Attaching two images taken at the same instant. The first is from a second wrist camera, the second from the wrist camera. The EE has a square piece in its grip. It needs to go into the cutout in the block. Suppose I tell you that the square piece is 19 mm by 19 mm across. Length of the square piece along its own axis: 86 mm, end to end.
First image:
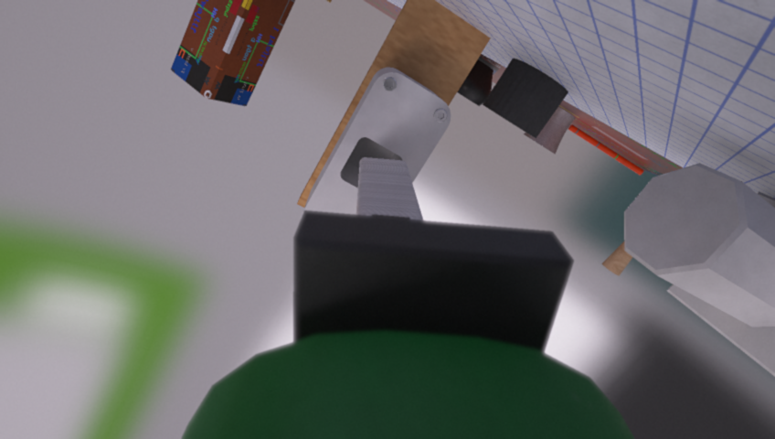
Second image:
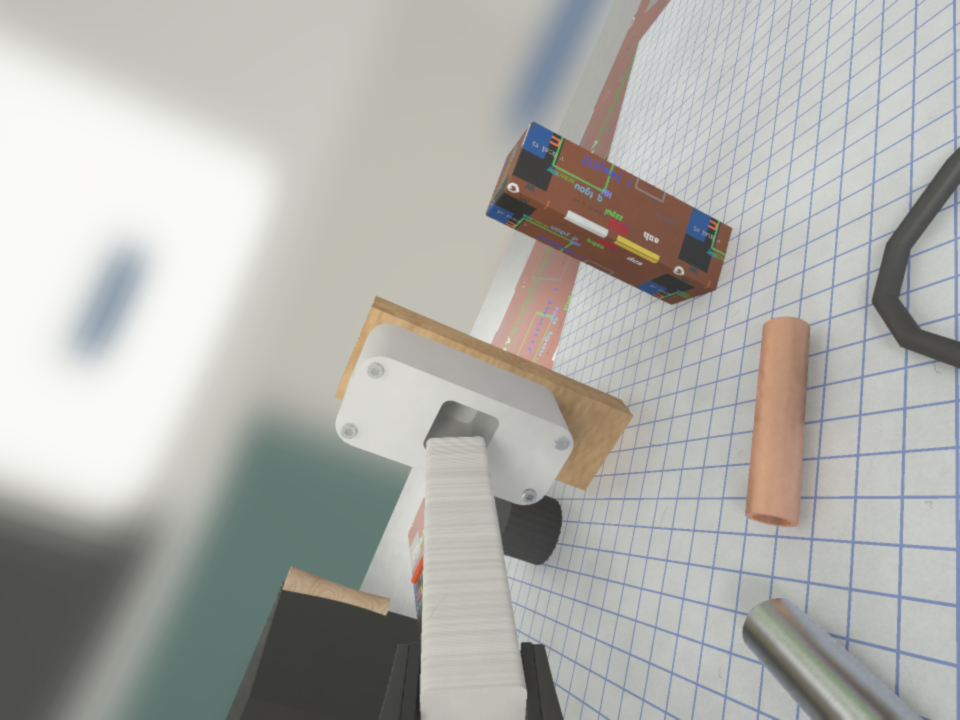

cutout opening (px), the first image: (371, 168)
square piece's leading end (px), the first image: (381, 181)
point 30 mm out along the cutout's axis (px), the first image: (371, 190)
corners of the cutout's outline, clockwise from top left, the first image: (361, 134), (405, 159), (380, 200), (337, 177)
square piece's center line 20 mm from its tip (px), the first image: (383, 197)
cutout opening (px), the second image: (460, 434)
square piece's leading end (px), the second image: (455, 462)
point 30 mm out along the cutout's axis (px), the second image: (465, 485)
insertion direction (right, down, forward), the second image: [-0.06, -0.39, 0.92]
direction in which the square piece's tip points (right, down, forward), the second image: [-0.06, -0.39, 0.92]
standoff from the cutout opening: 10.8 mm
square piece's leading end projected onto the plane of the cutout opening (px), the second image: (454, 445)
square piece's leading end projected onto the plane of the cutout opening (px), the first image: (381, 174)
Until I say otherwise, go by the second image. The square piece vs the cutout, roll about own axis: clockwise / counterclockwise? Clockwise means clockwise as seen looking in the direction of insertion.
counterclockwise
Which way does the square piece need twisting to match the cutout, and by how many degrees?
Clockwise, 25°
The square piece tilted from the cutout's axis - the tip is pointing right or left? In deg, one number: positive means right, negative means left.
0
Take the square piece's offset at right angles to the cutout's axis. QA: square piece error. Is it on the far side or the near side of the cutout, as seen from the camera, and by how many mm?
Far side, 4.2 mm
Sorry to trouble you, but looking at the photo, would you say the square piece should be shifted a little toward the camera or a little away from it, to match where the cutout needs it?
toward
